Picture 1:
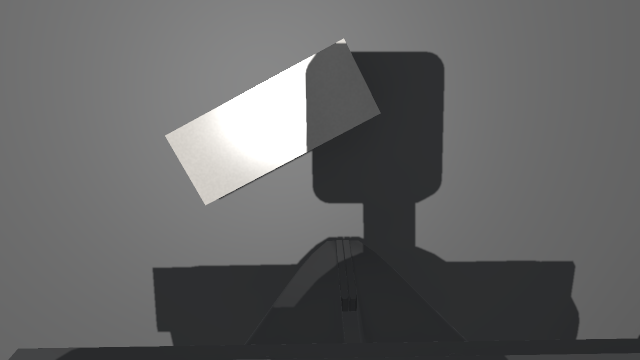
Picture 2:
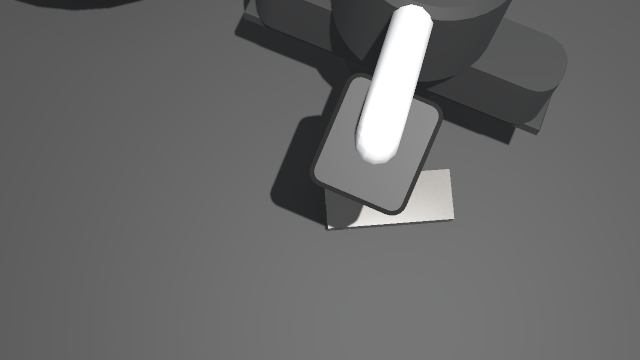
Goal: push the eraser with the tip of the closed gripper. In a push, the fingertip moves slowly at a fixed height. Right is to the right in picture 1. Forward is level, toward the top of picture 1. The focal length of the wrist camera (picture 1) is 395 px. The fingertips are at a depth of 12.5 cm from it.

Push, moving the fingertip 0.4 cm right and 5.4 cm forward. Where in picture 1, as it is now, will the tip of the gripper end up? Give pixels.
[359, 70]

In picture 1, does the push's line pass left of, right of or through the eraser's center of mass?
Right of it

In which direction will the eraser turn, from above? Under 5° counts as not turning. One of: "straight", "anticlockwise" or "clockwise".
anticlockwise

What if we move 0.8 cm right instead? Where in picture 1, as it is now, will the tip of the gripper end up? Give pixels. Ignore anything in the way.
[366, 245]

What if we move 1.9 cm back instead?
[342, 301]
